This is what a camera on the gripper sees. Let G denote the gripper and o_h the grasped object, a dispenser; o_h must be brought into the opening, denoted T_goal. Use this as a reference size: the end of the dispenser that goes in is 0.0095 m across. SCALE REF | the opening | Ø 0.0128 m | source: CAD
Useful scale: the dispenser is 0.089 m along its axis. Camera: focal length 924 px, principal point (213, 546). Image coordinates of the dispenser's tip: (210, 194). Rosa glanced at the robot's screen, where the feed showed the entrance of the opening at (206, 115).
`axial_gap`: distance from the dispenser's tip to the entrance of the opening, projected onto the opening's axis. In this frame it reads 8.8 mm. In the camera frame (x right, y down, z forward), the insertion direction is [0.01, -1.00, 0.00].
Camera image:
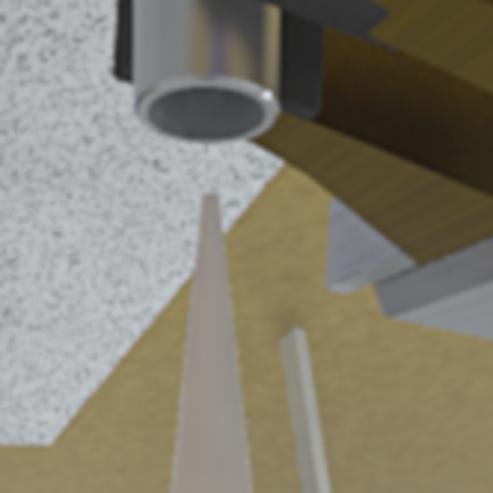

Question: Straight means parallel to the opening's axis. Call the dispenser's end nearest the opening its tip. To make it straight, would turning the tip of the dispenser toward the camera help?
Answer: No
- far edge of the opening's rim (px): (206, 141)
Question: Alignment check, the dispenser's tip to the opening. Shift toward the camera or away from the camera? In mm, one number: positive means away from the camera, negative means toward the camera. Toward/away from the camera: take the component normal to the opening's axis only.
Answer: 1.0
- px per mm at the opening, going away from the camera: 4.3
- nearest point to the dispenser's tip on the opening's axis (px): (205, 198)
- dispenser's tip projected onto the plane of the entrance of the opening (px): (210, 111)
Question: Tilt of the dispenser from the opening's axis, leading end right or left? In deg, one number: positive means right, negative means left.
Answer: -0.7
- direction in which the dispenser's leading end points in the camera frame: [0.00, -0.99, -0.17]
